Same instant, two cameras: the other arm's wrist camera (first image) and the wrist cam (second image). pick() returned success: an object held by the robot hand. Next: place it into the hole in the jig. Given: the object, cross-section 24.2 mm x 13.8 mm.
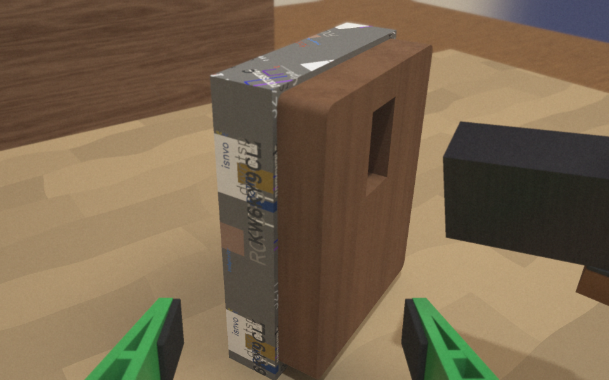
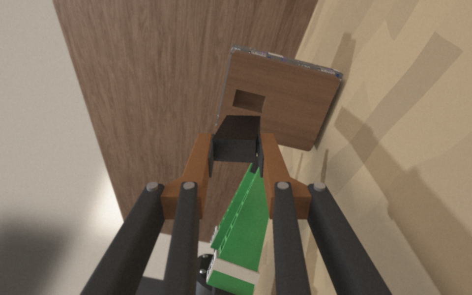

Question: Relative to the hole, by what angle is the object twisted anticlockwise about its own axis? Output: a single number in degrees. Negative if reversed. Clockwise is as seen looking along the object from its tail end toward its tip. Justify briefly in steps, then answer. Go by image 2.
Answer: Across its tip, its midline runs from [227, 124] to [260, 125]
Matched to the hole, that would run from [227, 120] to [259, 129]
So it's rolled about 14° anticlockwise
Answer: +14

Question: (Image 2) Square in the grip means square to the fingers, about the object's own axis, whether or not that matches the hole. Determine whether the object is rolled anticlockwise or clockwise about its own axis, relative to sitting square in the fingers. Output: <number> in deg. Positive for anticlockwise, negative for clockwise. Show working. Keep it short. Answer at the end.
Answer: Across its tip, its midline runs from [227, 124] to [260, 125]
Square in the fingers, that would run from [227, 123] to [260, 125]
So it's rolled about 1° anticlockwise
Answer: +1

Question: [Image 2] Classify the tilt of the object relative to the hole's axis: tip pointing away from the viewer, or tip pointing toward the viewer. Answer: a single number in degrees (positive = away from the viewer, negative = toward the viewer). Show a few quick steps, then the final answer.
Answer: Tip at [243, 124]
30 mm back along its center line: [237, 140]
If it were straight, that would be at [242, 143]
The difference has a component of 2.9 px toward the viewer
At about 1.44 px/mm, that's 2.9 / 1.44 = 2.0 mm
Its tail end leans asin(2.0 / 30) = 4° that way, so its tip points away from the viewer
Answer: +4

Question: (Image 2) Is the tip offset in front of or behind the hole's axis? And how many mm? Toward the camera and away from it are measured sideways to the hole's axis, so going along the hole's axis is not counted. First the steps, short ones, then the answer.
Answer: Image 2: tip at [243, 124], hole at [249, 101]
Image 1: tip at [452, 180], hole at [380, 147]
Let g be the gap along the axis, d the offset away from image 2's camera, and s the offset to the right in image 2
s ≈ -3.5 mm
In image 2 it looks 16.6 mm out along the axis: 0.31 g + 0.95 d + 0.03 s = 16.6
In image 1 it looks 18.2 mm out along the axis: 0.94 g - 0.27 d + 0.21 s = 18.2
Solving: g = 23.0 mm, d = 10.1 mm
Answer: behind, 10.1 mm

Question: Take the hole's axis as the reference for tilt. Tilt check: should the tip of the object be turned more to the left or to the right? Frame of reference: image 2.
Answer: left

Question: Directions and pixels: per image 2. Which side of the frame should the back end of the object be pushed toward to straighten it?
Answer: Right
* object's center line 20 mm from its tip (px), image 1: [544, 194]
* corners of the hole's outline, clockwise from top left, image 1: [372, 112], [395, 96], [387, 177], [365, 197]
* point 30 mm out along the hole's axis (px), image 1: [493, 176]
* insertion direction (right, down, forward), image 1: [-0.85, -0.27, 0.45]
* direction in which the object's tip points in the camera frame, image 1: [-0.87, -0.16, 0.46]
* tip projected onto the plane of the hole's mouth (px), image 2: [244, 113]
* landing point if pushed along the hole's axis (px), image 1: [363, 156]

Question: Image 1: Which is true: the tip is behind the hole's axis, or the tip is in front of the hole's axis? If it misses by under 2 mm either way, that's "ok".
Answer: in front

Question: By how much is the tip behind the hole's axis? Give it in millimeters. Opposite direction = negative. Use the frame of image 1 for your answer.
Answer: -10.1
